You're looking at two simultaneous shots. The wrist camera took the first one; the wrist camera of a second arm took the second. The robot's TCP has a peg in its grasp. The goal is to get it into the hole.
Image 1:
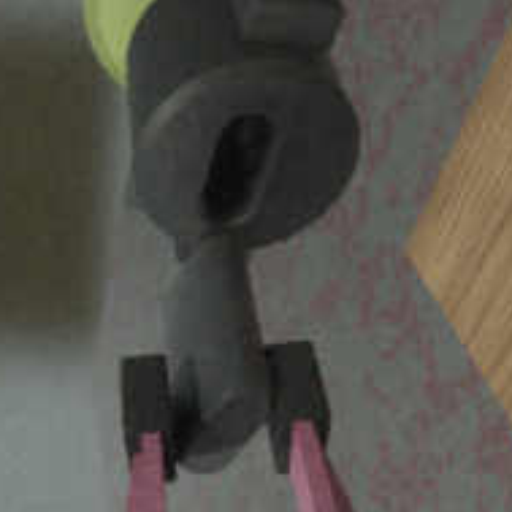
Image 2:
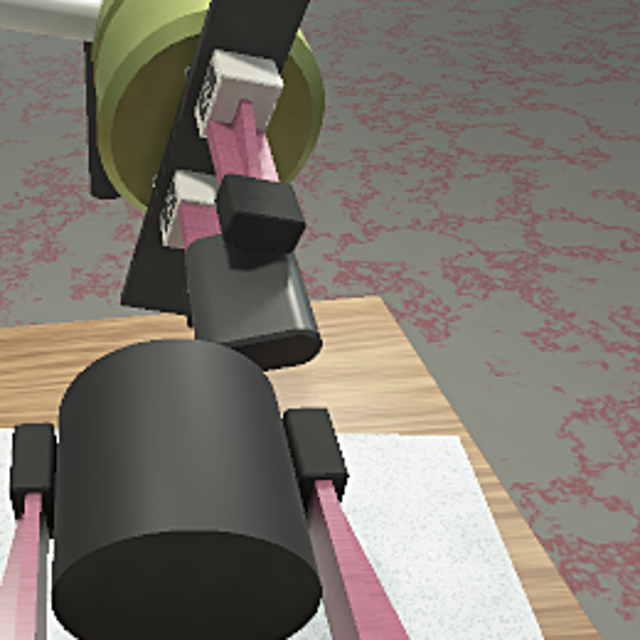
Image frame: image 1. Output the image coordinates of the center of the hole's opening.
(237, 173)

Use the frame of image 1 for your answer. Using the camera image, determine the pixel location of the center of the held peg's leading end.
(201, 279)

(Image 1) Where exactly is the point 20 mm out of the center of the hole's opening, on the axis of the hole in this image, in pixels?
(251, 237)

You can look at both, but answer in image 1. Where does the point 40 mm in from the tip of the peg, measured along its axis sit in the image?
(223, 433)

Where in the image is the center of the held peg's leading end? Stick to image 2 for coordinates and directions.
(259, 357)

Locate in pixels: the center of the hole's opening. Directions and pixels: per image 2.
(168, 407)

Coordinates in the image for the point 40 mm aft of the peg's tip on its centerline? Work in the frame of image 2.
(236, 248)

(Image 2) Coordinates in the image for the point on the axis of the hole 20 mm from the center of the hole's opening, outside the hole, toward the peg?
(161, 343)

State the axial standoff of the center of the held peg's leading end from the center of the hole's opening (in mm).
10 mm

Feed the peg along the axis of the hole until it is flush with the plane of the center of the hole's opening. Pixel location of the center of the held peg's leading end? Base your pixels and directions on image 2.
(267, 391)

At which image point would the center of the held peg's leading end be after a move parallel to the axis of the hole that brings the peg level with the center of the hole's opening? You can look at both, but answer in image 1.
(196, 248)

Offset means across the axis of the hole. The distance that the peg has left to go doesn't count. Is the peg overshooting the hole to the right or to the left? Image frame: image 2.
right

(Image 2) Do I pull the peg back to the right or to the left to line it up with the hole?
left

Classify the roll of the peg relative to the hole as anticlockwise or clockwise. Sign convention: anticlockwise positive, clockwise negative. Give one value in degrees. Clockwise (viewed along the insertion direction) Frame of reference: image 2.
-11.0

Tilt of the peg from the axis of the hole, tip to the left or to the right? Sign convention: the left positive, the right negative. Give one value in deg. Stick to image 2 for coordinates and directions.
0.4

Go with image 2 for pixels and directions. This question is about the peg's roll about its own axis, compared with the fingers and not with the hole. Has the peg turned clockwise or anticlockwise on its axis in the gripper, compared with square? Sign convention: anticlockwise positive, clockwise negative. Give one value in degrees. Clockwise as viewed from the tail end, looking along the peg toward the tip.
-27.0
